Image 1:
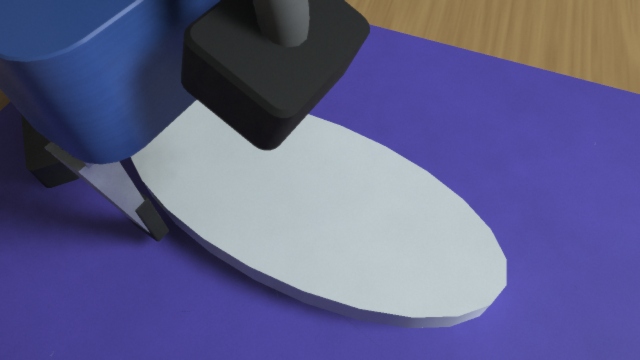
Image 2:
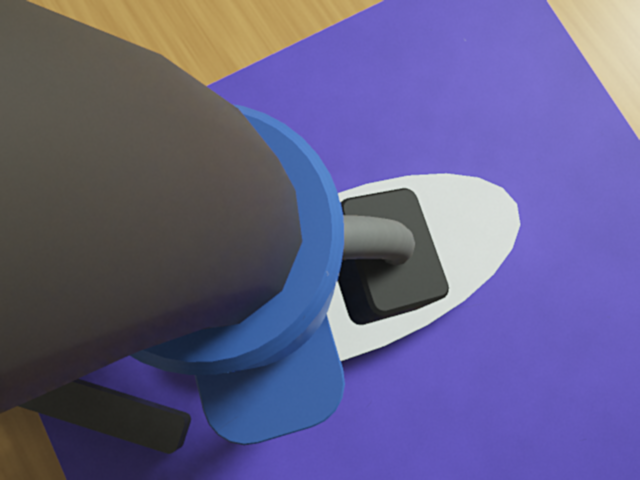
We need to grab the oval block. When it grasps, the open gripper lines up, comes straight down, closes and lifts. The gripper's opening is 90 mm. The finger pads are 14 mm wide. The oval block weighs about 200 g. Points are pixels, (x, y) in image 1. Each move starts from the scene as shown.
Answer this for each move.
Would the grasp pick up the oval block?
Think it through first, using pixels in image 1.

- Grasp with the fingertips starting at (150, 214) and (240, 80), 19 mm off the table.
Way in: clear.
Between the pads: nothing. They close 2 mm short of it.
Answer: No.

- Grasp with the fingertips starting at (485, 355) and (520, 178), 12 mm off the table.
Way in: clear.
The fingers overlap it by 5 mm from their tips.
They meet a corner or a slope.
That's too steep for friction to hold.
Answer: No.

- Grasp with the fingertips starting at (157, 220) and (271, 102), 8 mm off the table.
Way in: clear.
The fingers overlap it by 8 mm from their tips.
Width at the pads: 79 mm
Once gripped, the pads press on it about 10° from head-on.
Weight: about 200 g
Center of mass: (300, 198), 50 mm horizontally from the middle of where it's gripped
The pads can hold that.
Answer: Yes.
